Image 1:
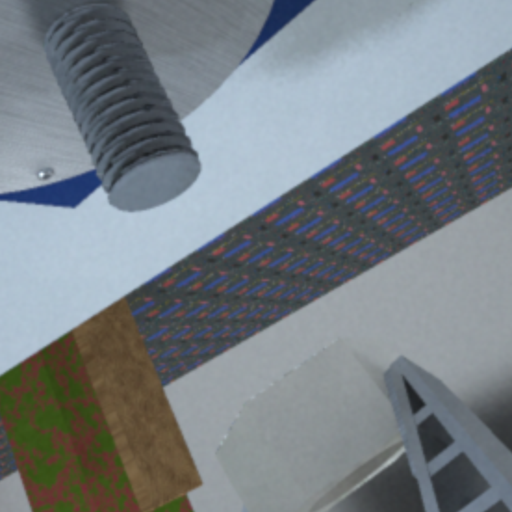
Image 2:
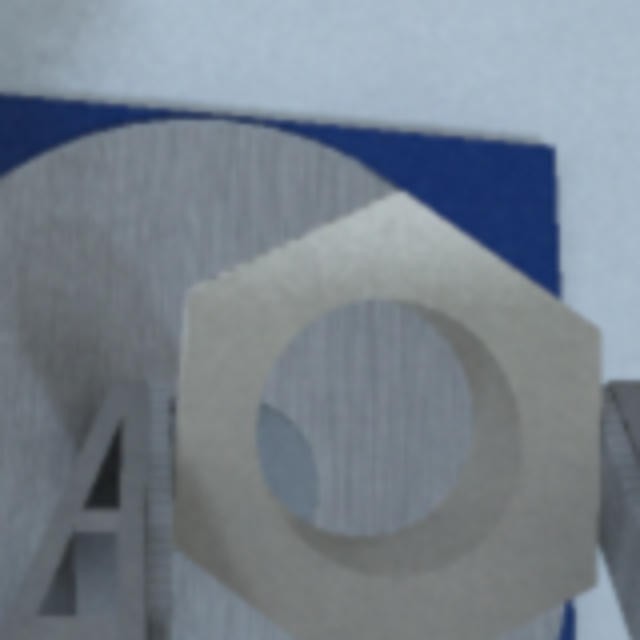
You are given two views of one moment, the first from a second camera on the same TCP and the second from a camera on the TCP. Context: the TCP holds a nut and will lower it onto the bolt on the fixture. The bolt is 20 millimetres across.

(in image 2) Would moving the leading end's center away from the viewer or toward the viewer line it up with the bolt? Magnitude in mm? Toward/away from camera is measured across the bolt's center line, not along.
4.0 mm away
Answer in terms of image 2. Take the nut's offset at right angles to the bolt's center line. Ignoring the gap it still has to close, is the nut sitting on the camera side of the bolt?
Yes
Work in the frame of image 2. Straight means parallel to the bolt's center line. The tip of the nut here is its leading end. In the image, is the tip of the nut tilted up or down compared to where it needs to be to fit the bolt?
up
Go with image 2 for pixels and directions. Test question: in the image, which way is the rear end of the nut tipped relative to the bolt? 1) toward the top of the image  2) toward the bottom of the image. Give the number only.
2
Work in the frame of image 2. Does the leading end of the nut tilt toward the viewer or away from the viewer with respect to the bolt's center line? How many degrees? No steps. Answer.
13° away
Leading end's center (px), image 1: (299, 394)
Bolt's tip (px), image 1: (157, 186)
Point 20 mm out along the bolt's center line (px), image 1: (199, 276)
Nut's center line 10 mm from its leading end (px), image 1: (332, 441)
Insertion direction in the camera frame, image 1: [-0.43, -0.85, 0.31]
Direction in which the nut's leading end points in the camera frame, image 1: [-0.53, -0.70, 0.47]
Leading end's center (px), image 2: (358, 414)
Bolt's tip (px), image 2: (242, 484)
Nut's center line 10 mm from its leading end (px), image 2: (375, 425)
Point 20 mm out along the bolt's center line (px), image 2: (296, 496)
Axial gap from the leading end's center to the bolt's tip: 46.6 mm
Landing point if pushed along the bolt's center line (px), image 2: (217, 408)
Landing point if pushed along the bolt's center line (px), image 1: (195, 181)
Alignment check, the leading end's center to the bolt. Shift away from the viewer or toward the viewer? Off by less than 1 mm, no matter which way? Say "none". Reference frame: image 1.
Toward
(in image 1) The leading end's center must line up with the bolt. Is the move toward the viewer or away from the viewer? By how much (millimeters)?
5.6 mm toward
